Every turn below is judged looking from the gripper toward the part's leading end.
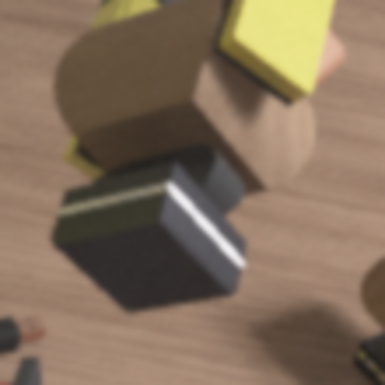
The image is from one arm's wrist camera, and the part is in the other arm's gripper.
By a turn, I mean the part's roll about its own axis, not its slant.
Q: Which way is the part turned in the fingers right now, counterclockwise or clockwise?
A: counterclockwise

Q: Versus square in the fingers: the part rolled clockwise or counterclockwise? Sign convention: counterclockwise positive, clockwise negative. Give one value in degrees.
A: 19
